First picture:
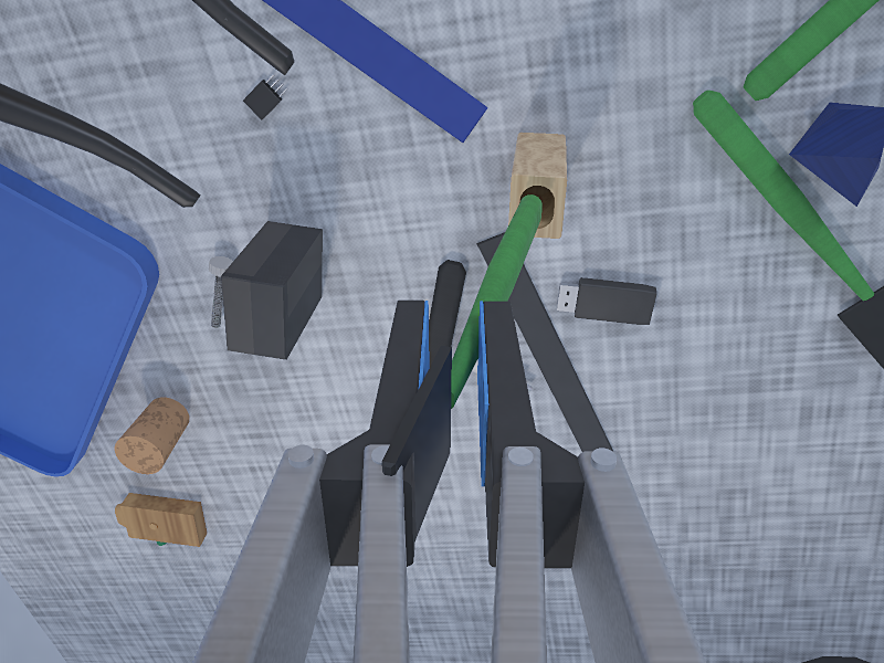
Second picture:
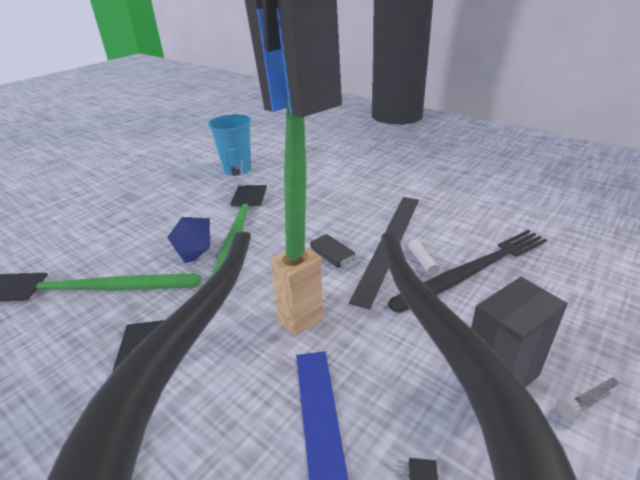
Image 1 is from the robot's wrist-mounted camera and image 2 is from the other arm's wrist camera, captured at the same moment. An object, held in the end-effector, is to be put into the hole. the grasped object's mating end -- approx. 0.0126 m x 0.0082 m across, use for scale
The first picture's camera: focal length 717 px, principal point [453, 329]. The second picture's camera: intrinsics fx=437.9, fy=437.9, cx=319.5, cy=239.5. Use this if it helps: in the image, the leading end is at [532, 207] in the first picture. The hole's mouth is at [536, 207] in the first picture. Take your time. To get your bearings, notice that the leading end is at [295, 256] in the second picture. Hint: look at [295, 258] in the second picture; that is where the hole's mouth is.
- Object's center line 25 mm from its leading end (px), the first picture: [520, 233]
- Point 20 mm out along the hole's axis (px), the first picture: [535, 229]
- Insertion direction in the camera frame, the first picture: [0.12, -0.53, 0.84]
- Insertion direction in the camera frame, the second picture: [0.04, 0.82, 0.57]
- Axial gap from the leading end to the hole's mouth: 2.6 mm
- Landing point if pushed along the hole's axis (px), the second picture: [295, 260]
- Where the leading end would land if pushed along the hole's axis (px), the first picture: [532, 204]
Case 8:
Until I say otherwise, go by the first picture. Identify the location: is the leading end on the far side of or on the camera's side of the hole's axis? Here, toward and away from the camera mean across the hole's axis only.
Camera's side
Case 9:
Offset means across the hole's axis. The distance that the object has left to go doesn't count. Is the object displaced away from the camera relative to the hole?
No
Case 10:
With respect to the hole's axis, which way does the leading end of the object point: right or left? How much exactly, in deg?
8° right
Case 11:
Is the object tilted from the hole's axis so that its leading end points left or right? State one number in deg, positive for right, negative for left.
+8
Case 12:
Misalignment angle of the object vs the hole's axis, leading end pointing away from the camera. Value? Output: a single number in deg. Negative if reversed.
+1
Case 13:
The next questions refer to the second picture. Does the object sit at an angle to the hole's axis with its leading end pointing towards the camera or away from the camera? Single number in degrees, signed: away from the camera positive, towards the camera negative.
+7
